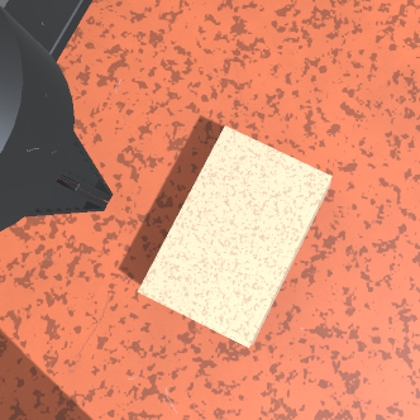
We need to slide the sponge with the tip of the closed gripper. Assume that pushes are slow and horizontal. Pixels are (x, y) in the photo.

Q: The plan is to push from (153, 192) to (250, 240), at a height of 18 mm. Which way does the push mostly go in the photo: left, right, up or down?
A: right

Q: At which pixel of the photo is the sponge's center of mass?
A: (239, 235)

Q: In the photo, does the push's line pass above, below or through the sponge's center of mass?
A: Through it

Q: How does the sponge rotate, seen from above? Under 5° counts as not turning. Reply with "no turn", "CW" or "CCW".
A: no turn
